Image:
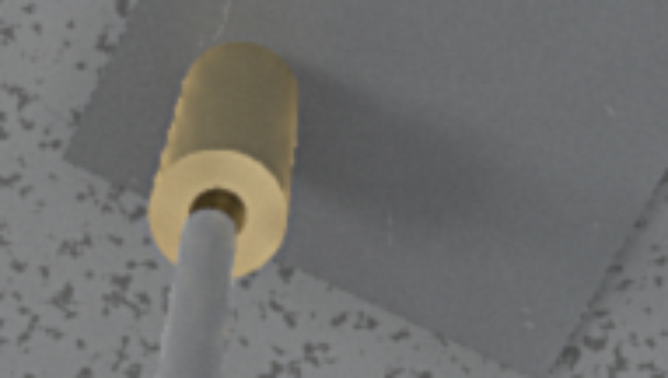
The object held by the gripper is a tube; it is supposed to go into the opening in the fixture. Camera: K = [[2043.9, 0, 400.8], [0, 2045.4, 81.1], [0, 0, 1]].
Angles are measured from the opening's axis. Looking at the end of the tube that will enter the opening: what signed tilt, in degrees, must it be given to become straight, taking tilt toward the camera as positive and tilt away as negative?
-2°
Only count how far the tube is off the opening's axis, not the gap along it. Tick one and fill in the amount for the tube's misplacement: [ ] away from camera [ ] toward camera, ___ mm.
Toward camera, 2.7 mm
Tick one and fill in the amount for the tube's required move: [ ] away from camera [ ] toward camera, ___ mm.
Away from camera, 2.7 mm
